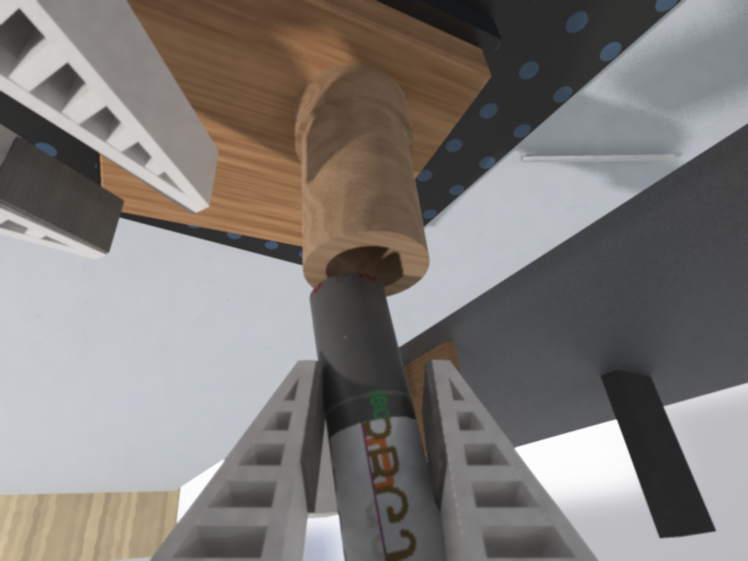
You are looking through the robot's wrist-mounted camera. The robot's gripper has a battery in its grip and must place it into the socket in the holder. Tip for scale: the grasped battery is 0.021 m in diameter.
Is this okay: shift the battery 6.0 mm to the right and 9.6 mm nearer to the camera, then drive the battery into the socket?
No. Tilt the battery's rear end 6° to the left and 3° further from the camera, pivoting on its tip. Then make that move, and guide it straight in.

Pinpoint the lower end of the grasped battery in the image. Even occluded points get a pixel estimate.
(346, 293)

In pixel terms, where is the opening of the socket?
(366, 269)

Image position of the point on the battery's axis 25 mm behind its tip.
(362, 376)

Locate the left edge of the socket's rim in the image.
(325, 273)

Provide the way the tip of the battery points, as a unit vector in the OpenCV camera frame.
[-0.19, -0.81, 0.55]

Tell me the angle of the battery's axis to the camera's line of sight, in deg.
57

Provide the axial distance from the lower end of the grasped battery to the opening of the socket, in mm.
1.3

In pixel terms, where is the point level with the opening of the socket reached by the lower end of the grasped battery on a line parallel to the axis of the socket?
(346, 289)

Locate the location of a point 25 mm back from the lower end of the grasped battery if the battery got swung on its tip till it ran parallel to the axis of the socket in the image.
(352, 380)

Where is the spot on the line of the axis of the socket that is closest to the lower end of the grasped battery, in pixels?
(367, 273)
